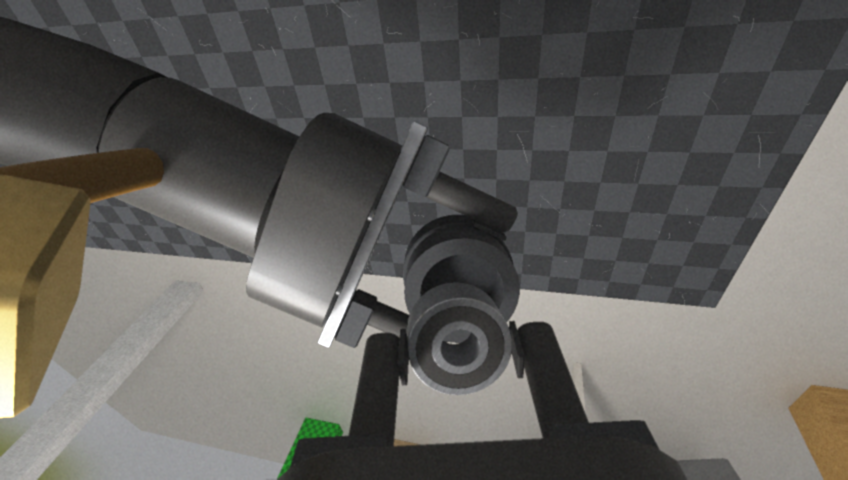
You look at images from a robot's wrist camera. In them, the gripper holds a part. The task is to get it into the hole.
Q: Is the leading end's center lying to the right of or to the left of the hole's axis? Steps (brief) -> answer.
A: Leading end at (454, 327), hole at (461, 293)
Gap along the axis ≈ 22.0 mm
Pushed straight in, it lands at (450, 299)
Its miss has a component of 12.1 px to the left
Scale that way ≈ 2.38 px/mm
Offset = 12.1 / 2.38 = 5.1 mm
=> left

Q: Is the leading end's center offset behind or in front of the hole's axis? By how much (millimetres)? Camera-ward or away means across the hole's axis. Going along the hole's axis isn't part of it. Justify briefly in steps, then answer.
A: Leading end at (454, 327), hole at (461, 293)
Gap along the axis ≈ 22.0 mm
Pushed straight in, it lands at (450, 299)
Its miss has a component of 4.1 px away from the viewer
Scale that way ≈ 2.13 px/mm
Offset = 4.1 / 2.13 = 1.9 mm
=> behind, 1.9 mm

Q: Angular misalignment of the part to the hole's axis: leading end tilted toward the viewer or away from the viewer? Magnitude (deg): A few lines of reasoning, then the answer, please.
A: Leading end at (454, 327)
10 mm back along its center line: (458, 339)
If it were straight, that would be at (456, 343)
The difference has a component of 3.0 px toward the viewer
At about 2.51 px/mm, that's 3.0 / 2.51 = 1.2 mm
Its rear end leans asin(1.2 / 10) = 7° that way, so its leading end points away from the viewer
=> away, 7°

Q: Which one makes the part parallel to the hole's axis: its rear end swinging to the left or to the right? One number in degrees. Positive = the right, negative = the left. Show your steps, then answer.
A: Leading end at (454, 327)
10 mm back along its center line: (458, 339)
If it were straight, that would be at (456, 343)
The difference has a component of 1.9 px to the right
At about 2.92 px/mm, that's 1.9 / 2.92 = 0.7 mm
Its rear end leans asin(0.7 / 10) = 4° that way, so its leading end points to the left
=> -4
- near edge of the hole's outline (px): (455, 254)
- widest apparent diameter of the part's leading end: 93 px
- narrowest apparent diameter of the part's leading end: 86 px
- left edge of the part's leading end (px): (408, 335)
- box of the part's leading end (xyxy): [408, 282, 500, 369]
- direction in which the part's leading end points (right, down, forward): [-0.04, -0.20, 0.98]
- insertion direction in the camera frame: [0.00, -0.32, 0.95]
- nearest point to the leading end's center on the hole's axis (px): (467, 320)
